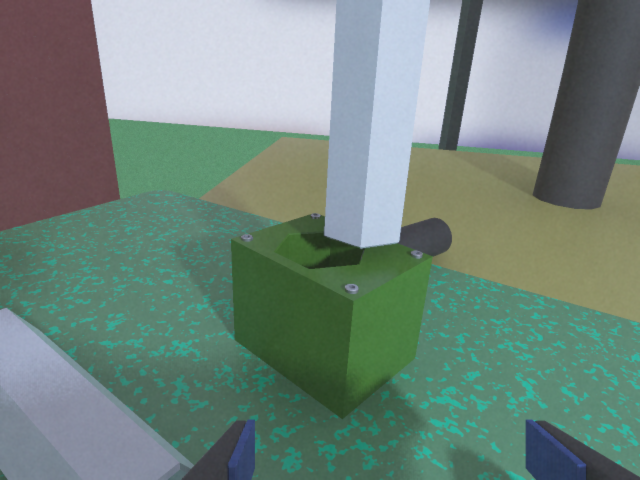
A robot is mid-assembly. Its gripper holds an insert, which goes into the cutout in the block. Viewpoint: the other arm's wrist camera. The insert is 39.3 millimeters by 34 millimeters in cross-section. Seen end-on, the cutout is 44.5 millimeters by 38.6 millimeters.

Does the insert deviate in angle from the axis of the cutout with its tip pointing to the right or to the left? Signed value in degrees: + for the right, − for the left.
0
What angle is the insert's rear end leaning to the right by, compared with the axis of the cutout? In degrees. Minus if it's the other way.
0
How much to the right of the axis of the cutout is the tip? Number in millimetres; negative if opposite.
19
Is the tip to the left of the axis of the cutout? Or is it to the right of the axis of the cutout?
right
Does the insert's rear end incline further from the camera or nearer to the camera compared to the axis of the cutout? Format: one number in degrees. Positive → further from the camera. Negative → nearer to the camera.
0
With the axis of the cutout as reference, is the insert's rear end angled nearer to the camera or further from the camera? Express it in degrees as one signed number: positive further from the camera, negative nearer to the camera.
0
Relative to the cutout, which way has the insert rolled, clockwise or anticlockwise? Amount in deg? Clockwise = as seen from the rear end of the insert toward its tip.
anticlockwise, 6°
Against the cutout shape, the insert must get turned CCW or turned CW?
CW
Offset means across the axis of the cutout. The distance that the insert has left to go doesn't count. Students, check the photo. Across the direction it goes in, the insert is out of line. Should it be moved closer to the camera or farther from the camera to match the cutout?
Closer
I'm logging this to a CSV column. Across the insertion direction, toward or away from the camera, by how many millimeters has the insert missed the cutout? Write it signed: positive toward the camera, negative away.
-6
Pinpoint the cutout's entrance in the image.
(321, 247)
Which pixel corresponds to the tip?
(361, 233)
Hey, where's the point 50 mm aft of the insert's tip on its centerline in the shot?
(371, 125)
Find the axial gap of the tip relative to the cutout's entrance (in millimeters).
7 mm
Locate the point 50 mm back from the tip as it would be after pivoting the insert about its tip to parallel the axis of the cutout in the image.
(372, 125)
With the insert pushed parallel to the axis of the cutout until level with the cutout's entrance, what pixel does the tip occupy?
(360, 245)
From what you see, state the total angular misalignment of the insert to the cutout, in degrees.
0°
